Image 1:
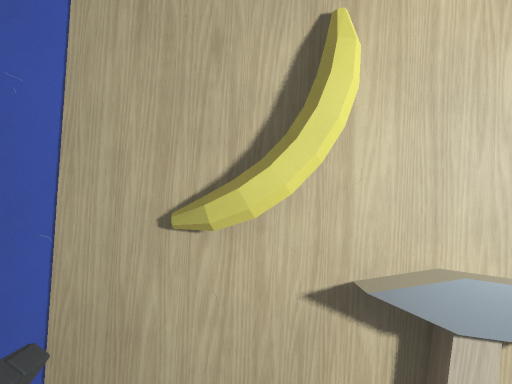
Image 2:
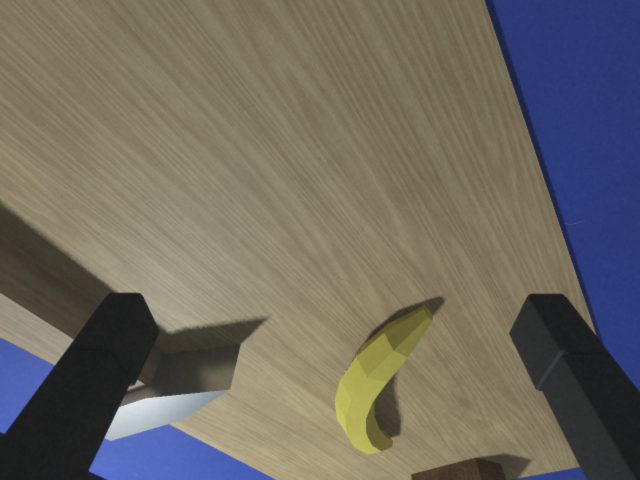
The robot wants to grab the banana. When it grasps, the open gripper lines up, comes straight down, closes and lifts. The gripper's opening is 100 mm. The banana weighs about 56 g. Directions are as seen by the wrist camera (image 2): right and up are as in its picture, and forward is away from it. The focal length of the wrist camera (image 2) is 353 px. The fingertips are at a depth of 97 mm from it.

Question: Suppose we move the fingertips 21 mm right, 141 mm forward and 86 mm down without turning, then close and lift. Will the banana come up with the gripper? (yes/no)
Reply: yes

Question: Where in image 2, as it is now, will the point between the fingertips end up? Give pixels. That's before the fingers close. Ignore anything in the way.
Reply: [356, 397]

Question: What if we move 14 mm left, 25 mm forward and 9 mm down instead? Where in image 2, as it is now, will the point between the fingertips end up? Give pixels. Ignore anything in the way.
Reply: [290, 324]

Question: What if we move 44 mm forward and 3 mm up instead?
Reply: [327, 281]

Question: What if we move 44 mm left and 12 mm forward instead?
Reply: [186, 305]
